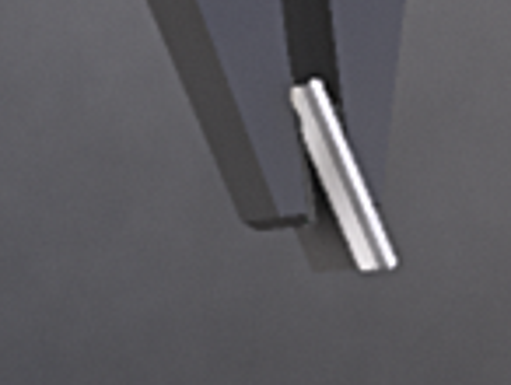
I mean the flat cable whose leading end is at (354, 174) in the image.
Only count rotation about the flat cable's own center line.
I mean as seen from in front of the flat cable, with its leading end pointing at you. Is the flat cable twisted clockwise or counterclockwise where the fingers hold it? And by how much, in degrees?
16° counterclockwise
